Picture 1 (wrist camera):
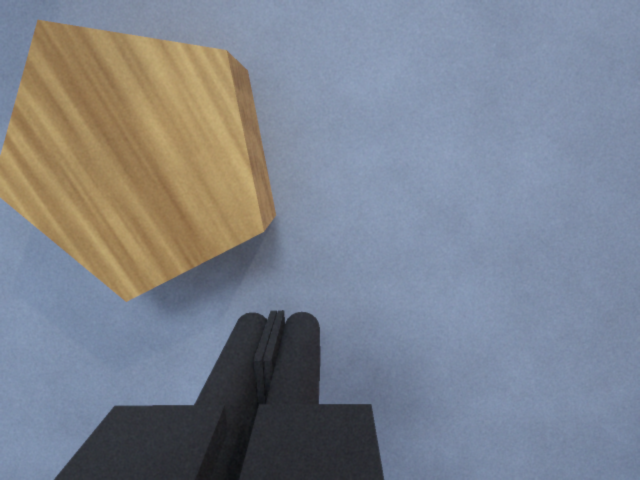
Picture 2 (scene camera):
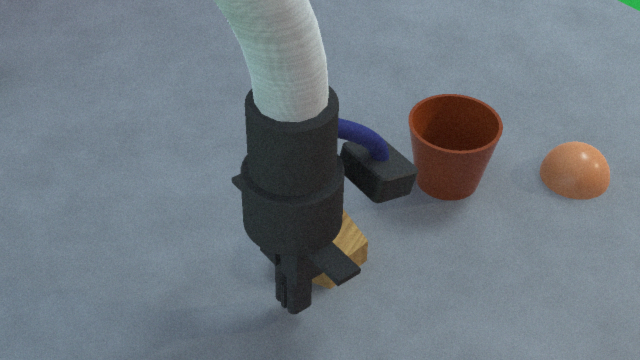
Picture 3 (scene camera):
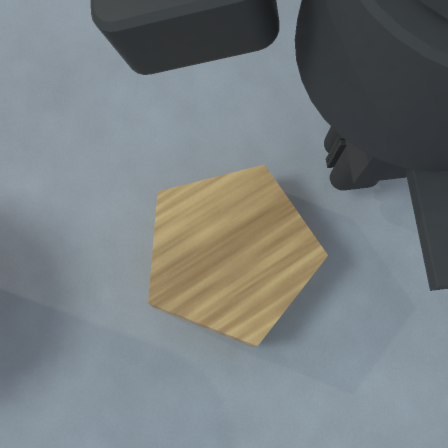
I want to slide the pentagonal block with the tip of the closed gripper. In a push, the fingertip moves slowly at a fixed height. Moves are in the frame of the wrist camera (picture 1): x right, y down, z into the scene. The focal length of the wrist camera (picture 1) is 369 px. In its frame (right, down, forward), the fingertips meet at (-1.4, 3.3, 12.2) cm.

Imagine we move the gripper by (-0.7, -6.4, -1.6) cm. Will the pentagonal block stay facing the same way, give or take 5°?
No

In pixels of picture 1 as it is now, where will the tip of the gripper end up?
(249, 135)
